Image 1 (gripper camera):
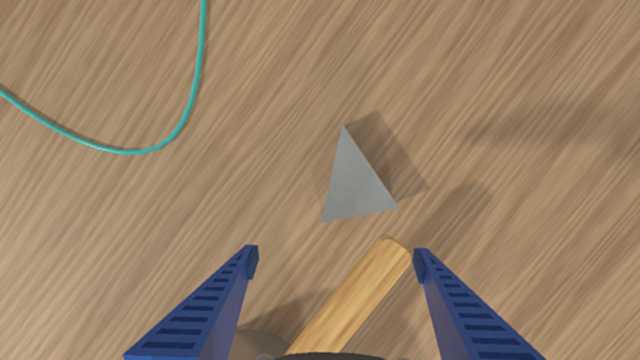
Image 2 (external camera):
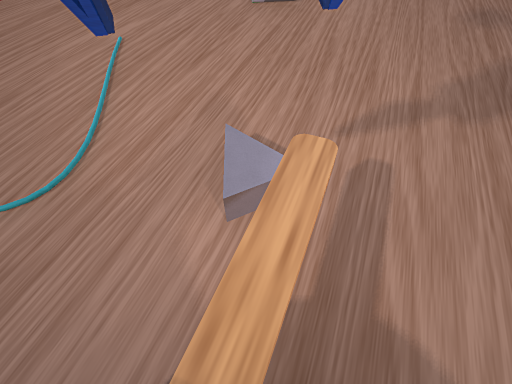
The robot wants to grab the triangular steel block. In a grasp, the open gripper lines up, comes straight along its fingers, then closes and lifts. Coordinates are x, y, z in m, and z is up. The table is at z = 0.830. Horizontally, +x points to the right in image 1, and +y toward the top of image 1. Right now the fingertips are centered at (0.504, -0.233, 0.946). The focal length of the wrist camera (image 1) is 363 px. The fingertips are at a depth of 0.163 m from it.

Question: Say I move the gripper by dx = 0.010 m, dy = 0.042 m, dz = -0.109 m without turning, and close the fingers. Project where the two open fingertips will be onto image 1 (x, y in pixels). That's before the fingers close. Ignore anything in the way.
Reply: (302, 156) and (396, 157)

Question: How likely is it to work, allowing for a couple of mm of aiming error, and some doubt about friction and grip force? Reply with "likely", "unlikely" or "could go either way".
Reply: could go either way

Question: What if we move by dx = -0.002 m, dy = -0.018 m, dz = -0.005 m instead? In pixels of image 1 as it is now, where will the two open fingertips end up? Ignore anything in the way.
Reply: (257, 285) and (405, 289)

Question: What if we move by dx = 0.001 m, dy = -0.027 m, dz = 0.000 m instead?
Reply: (262, 309) and (415, 313)

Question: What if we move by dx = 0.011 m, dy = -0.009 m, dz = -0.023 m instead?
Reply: (289, 257) and (425, 260)

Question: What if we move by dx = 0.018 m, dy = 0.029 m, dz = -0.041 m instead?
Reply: (305, 180) and (430, 181)

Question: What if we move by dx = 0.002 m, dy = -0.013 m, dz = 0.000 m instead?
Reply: (264, 279) and (417, 282)

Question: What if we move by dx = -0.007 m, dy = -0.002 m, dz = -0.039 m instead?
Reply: (260, 237) and (384, 239)

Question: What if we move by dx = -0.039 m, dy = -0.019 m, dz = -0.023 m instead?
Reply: (194, 274) and (326, 277)

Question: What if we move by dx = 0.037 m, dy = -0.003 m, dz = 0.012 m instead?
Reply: (340, 267) and (509, 271)
